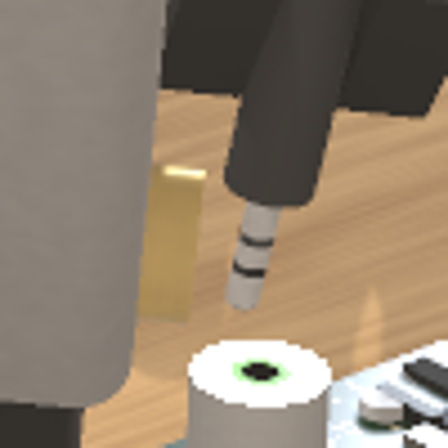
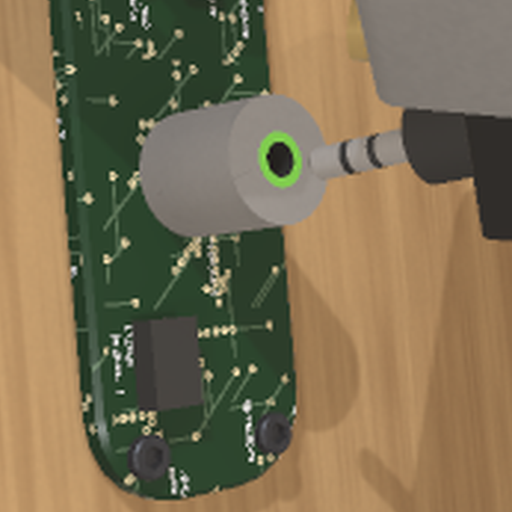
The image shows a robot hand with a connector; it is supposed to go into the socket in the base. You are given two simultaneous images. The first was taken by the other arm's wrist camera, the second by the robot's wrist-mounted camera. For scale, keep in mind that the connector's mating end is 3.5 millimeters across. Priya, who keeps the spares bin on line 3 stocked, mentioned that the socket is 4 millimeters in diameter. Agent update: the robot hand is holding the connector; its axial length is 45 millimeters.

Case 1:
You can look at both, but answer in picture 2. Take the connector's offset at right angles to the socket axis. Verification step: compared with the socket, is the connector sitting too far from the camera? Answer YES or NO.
NO

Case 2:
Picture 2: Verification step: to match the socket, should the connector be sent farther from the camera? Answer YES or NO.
YES

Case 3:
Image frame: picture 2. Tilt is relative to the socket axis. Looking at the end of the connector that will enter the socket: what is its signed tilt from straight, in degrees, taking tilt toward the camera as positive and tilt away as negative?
10°

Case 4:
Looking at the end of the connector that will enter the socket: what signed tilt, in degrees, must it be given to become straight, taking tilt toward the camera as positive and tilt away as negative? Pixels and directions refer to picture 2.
-10°

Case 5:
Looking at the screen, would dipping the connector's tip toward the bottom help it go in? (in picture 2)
No

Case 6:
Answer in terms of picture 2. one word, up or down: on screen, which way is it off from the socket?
down

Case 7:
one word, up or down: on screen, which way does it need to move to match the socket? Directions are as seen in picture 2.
up

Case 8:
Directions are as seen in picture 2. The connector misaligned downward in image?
Yes
